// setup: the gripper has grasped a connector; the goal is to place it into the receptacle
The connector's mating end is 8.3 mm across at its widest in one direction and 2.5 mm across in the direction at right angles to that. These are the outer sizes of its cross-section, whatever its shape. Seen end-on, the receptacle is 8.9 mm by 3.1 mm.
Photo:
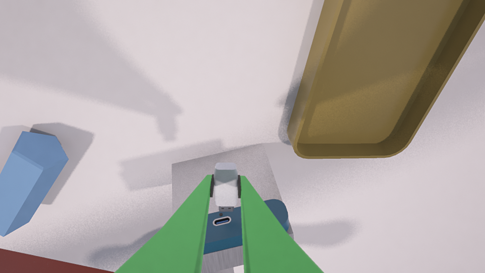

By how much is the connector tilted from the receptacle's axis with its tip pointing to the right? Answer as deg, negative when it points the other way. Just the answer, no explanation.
-9

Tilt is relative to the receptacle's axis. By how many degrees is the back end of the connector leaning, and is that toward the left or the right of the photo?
9°, toward the right.

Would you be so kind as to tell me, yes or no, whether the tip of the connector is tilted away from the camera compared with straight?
Yes

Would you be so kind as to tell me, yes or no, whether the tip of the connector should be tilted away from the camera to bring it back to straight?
No

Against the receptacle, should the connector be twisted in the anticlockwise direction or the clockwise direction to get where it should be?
anticlockwise

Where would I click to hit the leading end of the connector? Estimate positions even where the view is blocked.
[226, 209]

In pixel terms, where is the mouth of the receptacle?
[221, 221]

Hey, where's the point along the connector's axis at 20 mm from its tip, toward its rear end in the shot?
[226, 187]

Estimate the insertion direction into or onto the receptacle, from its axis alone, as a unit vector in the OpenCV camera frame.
[0.15, 0.74, 0.66]

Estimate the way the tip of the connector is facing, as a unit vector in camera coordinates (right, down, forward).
[-0.02, 0.72, 0.69]

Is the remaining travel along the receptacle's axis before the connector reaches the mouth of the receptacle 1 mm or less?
No

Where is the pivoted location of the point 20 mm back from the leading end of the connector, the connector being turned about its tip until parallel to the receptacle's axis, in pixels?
[219, 186]

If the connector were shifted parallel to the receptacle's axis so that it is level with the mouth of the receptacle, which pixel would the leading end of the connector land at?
[228, 217]
